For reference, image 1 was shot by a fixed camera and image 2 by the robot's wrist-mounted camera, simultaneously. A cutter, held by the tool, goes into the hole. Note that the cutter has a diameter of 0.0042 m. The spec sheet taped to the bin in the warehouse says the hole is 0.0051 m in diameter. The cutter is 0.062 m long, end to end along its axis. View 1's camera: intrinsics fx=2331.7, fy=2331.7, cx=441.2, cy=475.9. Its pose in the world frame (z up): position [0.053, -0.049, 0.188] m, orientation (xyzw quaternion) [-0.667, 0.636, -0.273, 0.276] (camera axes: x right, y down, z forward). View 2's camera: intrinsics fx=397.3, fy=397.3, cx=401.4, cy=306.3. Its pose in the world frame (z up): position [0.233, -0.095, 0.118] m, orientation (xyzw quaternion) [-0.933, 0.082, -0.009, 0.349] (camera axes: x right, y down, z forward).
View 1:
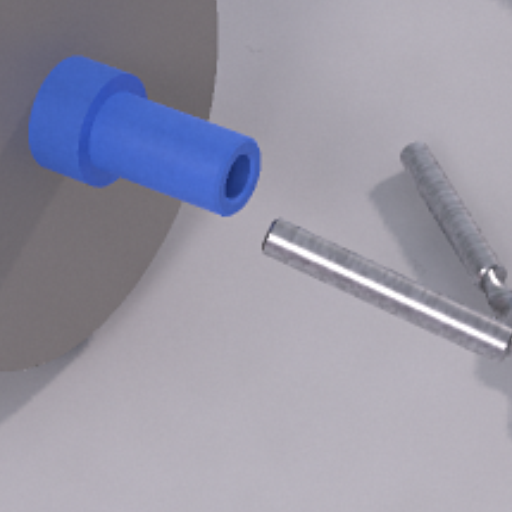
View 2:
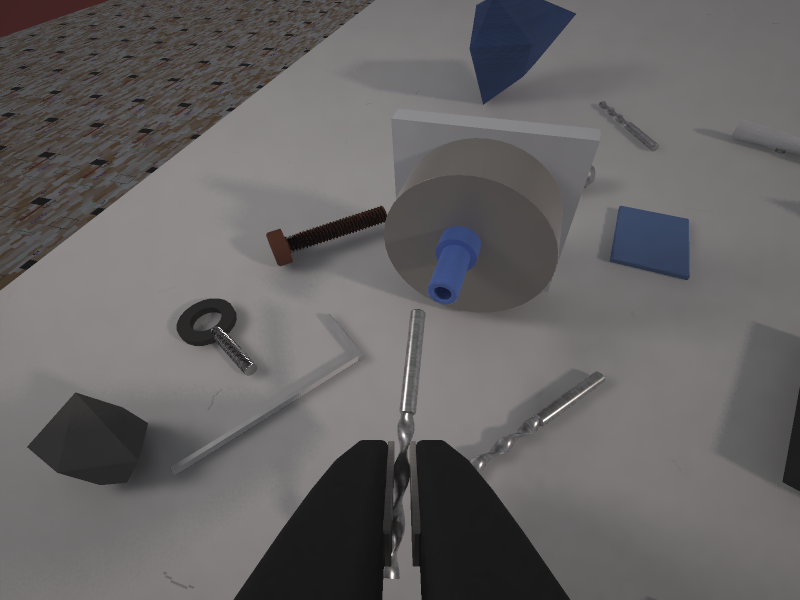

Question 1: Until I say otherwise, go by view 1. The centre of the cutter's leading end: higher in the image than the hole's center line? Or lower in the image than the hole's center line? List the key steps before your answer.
Leading end at [268, 234], hole at [240, 178]
Gap along the axis ≈ 6.8 mm
Pushed straight in, it lands at [214, 214]
Its miss has a component of 42.6 px toward the bottom of the picture
Scale that way ≈ 9.4 px/mm
Offset = 42.6 / 9.4 = 4.5 mm
Final answer: lower
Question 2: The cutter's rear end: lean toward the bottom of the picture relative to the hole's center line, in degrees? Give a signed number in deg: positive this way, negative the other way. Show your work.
Leading end at [268, 234]
20 mm back along its center line: [440, 314]
If it were straight, that would be at [432, 297]
The difference has a component of 14.7 px toward the bottom of the picture
At about 9.66 px/mm, that's 14.7 / 9.66 = 1.5 mm
Its rear end leans asin(1.5 / 20) = 4° that way, so its leading end points toward the top of the picture
Final answer: +4
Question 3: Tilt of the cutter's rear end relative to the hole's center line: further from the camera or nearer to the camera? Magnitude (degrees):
further, 19°
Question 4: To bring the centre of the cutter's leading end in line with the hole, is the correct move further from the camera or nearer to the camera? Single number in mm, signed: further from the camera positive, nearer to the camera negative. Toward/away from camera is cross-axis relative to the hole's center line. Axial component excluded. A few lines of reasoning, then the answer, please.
View 1: leading end at [268, 234], hole at [240, 178]
View 2: leading end at [418, 311], hole at [442, 294]
Let g be the gap along the axis, d the offset away from view 1's camera, and s the offset downward in view 1
s ≈ 4.5 mm
In view 1 it looks 4.8 mm out along the axis: 0.89 g + 0.46 d = 4.8
In view 2 it looks -4.7 mm across the axis (right is positive): 0.85 d - 0.53 s = -4.7
Solving: g = 6.8 mm, d = -2.7 mm
Final answer: +2.7
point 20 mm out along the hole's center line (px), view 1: [400, 238]
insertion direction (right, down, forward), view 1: [-0.87, -0.36, 0.35]
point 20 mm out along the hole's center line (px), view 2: [422, 350]
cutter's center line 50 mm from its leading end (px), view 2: [397, 512]
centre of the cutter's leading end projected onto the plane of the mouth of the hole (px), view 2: [424, 294]
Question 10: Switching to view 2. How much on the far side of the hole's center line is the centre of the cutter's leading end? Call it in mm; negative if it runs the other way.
+2.5
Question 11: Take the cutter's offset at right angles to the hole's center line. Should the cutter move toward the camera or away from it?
toward
